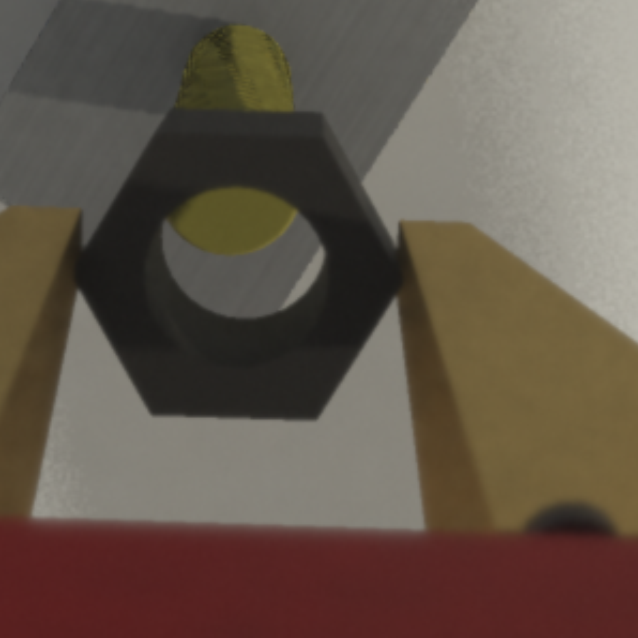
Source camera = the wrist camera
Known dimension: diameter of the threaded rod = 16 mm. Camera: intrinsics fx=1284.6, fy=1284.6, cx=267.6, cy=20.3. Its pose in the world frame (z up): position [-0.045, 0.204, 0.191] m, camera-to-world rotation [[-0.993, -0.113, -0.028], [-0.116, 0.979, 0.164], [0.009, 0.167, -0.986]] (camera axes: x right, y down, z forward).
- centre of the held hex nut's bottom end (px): [244, 237]
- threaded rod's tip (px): [229, 187]
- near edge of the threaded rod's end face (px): [232, 121]
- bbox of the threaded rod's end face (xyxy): [161, 121, 297, 252]
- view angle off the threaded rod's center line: 17 degrees
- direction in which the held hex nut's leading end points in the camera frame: [0.03, -0.09, 1.00]
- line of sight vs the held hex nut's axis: 15 degrees
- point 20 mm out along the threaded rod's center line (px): [225, 252]
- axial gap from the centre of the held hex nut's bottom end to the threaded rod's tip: 9.4 mm
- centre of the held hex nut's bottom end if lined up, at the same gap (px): [227, 216]
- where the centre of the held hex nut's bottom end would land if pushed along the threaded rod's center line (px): [245, 208]

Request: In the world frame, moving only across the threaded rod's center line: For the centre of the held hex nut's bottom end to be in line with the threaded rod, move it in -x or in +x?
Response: +x

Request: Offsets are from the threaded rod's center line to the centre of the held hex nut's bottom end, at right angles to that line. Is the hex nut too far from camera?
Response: Yes

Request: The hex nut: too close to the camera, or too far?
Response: Too far

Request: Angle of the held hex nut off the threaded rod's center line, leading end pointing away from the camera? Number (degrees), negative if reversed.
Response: 4

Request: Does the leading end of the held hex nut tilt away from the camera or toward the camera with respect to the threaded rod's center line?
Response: away

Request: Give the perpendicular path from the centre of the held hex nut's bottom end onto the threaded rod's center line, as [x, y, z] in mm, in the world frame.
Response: [1.9, -2.1, 0.0]

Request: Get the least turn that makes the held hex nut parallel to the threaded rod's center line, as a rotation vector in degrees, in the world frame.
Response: [-4, -3, 0]

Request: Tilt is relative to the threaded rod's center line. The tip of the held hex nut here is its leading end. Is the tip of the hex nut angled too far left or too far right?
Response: Too far right

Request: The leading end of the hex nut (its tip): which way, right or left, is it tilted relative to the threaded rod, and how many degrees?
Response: Right, 3°

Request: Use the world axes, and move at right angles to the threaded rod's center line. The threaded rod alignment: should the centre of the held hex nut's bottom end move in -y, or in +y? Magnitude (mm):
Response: 2.1 mm -y
